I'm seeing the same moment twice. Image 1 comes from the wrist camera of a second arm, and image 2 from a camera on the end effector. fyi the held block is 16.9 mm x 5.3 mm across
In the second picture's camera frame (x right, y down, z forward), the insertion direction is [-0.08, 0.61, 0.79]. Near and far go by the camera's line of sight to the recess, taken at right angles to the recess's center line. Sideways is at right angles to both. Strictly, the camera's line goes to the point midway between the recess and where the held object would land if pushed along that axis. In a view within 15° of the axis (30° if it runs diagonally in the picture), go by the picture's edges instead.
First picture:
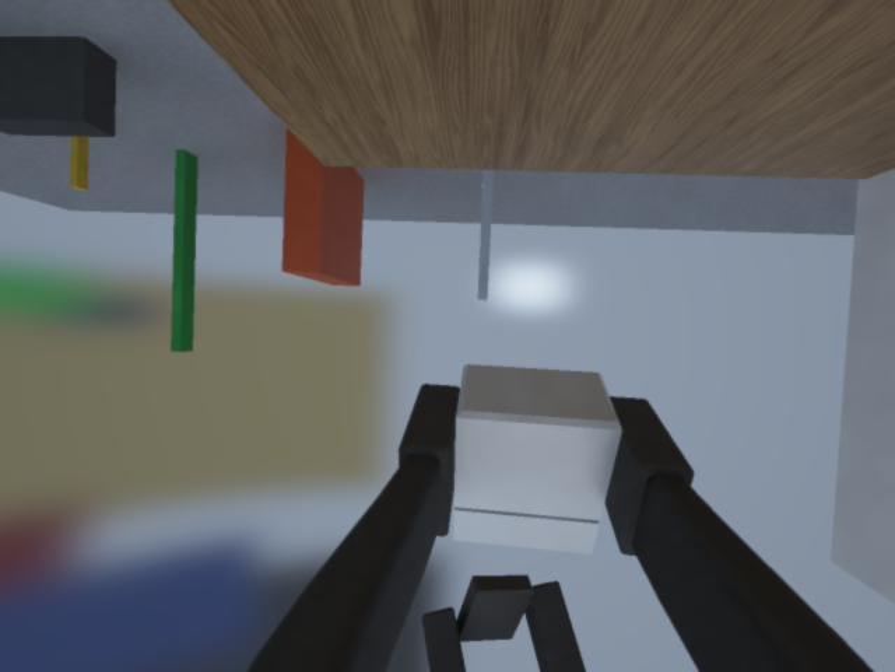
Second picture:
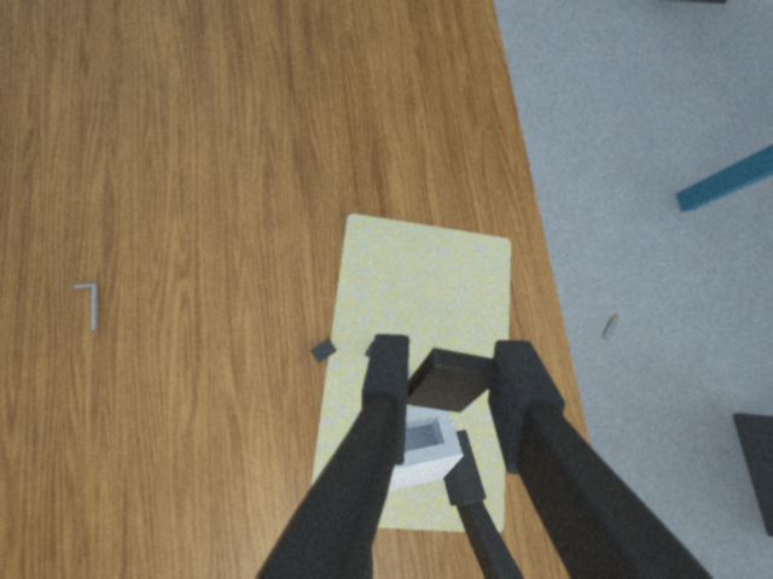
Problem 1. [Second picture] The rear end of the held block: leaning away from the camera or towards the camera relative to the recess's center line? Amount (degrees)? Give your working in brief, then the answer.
Leading end at [431, 400]
20 mm back along its center line: [460, 369]
If it were straight, that would be at [445, 369]
The difference has a component of 7.1 px away from the camera
At about 3.58 px/mm, that's 7.1 / 3.58 = 2.0 mm
Its rear end leans asin(2.0 / 20) = 6° that way, so its leading end points towards the camera
=> Away, 6 deg
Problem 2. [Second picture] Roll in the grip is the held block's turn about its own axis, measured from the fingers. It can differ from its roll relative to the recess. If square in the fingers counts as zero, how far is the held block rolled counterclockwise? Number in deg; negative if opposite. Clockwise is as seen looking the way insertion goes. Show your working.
Across its leading end, its midline runs from [404, 396] to [456, 404]
Square in the fingers, that would run from [404, 395] to [456, 405]
So it's rolled about 2° counterclockwise
=> 2
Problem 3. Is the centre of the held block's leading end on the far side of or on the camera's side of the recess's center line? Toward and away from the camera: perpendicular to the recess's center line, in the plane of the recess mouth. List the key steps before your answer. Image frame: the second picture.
The second picture: leading end at [431, 400], recess at [411, 435]
The first picture: leading end at [503, 582], recess at [519, 513]
Let g be the gap along the axis, d the offset away from the second picture's camera, and s the offset to the right in the second picture
s ≈ 1.3 mm
In the second picture it looks 10.8 mm out along the axis: 0.32 g + 0.95 d - 0.01 s = 10.8
In the first picture it looks 18.8 mm out along the axis: 0.66 g - 0.52 d + 0.54 s = 18.8
Solving: g = 28.8 mm, d = 1.7 mm
=> Far side
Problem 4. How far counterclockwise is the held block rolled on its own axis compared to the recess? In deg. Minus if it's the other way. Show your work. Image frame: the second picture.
Across its leading end, its midline runs from [404, 396] to [456, 404]
Matched to the recess, that would run from [405, 403] to [455, 397]
So it's rolled about 15° clockwise
=> -15
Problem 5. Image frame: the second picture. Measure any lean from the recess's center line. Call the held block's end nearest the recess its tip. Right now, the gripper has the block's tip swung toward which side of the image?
Left
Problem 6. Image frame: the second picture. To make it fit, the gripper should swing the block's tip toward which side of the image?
Right
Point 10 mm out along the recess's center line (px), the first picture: [516, 540]
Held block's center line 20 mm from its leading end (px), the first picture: [486, 624]
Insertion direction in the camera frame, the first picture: [0.01, -0.89, -0.46]
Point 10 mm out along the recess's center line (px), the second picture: [415, 425]
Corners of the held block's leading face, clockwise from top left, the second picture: [404, 389], [456, 397], [457, 411], [404, 403]
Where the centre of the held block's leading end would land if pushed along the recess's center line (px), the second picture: [416, 432]
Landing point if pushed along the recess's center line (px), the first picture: [511, 510]
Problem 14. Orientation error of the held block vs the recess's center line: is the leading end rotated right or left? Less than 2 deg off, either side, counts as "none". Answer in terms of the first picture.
Right
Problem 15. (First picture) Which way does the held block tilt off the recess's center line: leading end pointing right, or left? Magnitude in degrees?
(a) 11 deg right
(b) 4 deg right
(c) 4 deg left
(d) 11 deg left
a
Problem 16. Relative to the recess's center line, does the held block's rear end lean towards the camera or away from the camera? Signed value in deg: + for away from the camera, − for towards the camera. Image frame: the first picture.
-3
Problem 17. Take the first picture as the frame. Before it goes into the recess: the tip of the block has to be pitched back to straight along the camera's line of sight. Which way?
Toward the lens
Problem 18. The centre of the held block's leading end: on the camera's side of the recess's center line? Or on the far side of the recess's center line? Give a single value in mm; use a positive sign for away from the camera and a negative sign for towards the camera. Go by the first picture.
0.3
